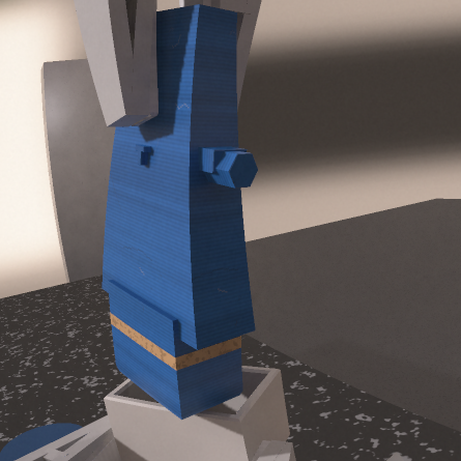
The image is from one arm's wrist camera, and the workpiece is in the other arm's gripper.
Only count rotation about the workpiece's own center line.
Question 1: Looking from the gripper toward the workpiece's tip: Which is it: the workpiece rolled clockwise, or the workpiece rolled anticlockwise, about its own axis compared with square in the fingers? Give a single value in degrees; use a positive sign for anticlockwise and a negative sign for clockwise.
+4

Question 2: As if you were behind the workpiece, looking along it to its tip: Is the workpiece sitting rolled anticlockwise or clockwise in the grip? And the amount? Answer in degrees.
Anticlockwise, 4°

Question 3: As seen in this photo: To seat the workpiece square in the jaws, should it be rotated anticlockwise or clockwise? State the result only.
Clockwise

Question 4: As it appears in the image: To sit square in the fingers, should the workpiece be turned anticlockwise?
No
